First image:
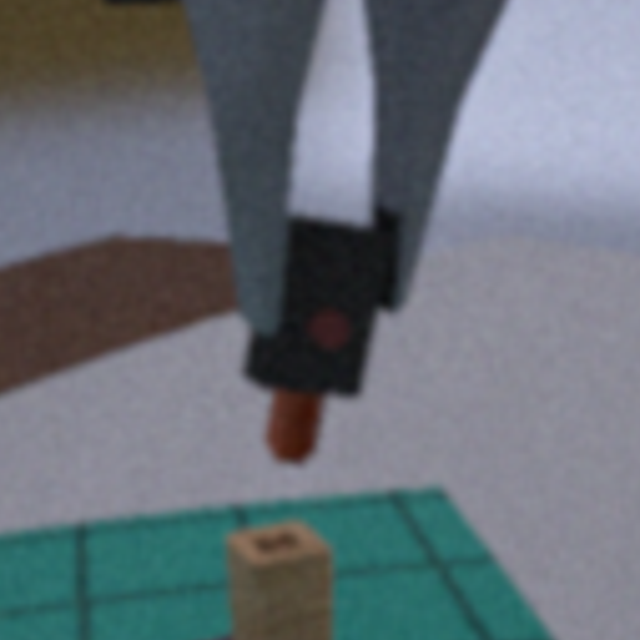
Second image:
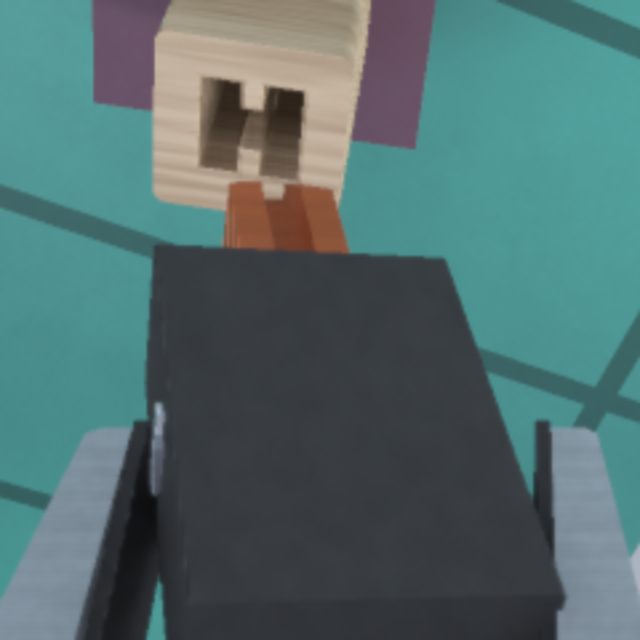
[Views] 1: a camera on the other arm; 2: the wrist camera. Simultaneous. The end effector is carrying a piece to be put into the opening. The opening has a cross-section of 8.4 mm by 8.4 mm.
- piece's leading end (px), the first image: [287, 461]
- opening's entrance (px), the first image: [277, 541]
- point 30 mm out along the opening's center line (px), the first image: [271, 391]
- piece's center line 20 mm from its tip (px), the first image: [306, 359]
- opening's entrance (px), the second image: [249, 131]
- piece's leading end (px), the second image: [270, 207]
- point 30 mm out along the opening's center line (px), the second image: [190, 344]
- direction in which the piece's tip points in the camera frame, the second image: [-0.23, -0.64, 0.73]
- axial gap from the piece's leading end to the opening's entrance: 14.9 mm
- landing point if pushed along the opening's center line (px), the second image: [293, 113]
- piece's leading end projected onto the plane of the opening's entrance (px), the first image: [289, 534]
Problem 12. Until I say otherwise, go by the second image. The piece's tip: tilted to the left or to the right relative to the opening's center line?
left
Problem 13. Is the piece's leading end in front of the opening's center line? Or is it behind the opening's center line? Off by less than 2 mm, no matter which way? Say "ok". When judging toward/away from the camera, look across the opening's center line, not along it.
in front
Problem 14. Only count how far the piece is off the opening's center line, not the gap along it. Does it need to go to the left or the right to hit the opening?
left
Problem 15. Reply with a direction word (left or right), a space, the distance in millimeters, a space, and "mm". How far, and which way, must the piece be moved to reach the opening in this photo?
left 3.0 mm
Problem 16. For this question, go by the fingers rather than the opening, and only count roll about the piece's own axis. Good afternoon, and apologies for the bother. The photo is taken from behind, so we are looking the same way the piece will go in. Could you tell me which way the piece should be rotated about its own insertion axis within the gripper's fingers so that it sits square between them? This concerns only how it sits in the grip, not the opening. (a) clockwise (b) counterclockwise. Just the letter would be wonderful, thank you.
b
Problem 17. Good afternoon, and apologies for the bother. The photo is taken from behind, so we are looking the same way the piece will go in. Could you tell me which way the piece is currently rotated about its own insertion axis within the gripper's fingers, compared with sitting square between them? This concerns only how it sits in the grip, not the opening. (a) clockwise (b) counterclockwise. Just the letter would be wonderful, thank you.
a
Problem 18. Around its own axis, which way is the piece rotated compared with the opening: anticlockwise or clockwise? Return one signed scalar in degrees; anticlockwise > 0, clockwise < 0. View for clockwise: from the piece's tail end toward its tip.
-2
